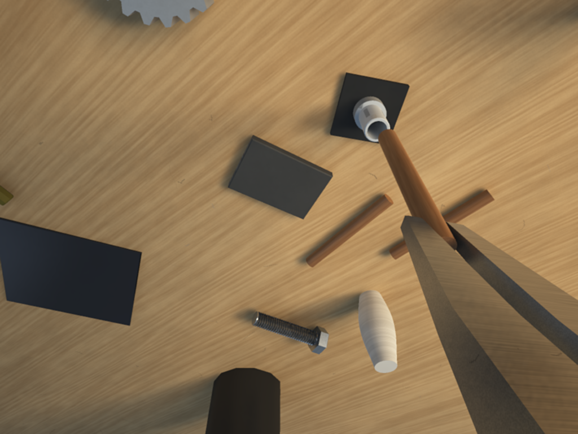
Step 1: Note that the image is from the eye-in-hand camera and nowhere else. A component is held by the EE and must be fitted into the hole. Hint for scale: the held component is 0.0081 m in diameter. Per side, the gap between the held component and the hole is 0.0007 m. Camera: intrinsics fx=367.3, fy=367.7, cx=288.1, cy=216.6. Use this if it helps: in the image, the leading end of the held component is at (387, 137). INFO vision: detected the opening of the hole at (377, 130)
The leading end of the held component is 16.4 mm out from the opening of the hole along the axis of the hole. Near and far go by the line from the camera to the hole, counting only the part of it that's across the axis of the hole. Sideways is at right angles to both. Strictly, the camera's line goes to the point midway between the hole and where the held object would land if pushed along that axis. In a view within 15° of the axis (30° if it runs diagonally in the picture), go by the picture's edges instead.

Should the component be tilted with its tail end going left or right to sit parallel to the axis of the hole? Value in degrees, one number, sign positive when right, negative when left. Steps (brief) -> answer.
Leading end at (387, 137)
50 mm back along its center line: (419, 202)
If it were straight, that would be at (419, 202)
The difference has a component of 0.0 px left
At about 3.2 px/mm, that's 0.0 / 3.2 = 0.0 mm
Its tail end leans asin(0.0 / 50) = 0° that way
Answer: 0

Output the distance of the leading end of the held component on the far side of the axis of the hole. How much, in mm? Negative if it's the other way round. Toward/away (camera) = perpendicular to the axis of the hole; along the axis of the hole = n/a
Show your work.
Leading end at (387, 137), hole at (377, 130)
Gap along the axis ≈ 16.4 mm
Pushed straight in, it lands at (379, 123)
Its miss has a component of 5.2 px to the near side
Scale that way ≈ 1.88 px/mm
Offset = 5.2 / 1.88 = 2.8 mm
Answer: -2.8
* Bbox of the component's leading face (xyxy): [378, 129, 396, 146]
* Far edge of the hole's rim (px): (380, 138)
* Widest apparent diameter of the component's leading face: 19 px
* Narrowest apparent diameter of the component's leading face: 16 px
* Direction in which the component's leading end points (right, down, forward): [0.00, -0.60, 0.80]
